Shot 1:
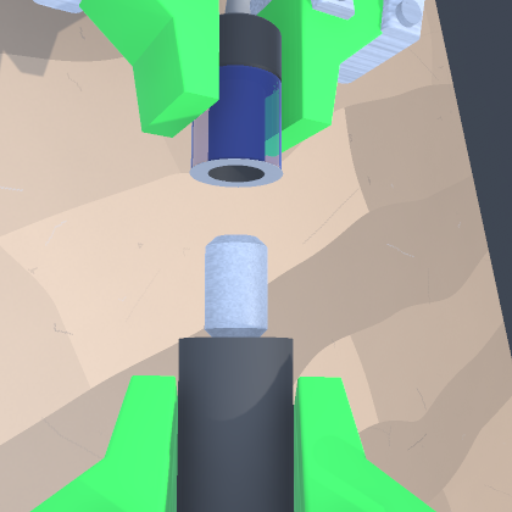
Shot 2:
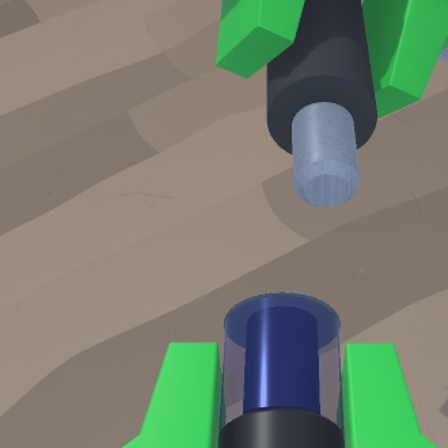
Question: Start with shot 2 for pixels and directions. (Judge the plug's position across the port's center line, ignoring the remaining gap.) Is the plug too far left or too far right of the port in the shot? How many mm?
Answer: Right, 6.1 mm
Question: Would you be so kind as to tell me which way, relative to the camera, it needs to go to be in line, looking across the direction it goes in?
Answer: Away from the camera
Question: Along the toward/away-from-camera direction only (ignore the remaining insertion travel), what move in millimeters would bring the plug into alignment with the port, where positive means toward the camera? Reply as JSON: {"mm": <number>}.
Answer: {"mm": -11.1}
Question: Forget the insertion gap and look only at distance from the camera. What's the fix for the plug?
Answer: Move it away from the camera.
